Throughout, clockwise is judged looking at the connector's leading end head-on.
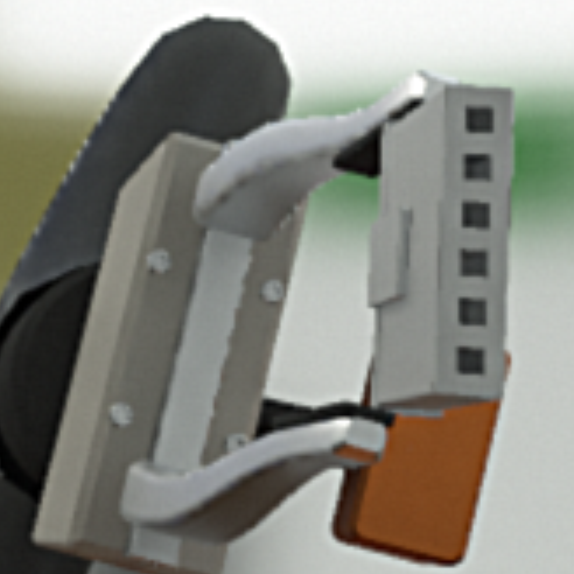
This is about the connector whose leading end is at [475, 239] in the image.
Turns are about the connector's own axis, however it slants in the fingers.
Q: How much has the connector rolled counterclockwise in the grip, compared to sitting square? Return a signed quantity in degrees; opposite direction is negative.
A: 10

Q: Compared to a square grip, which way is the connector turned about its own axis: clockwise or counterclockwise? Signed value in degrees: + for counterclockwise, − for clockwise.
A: 10
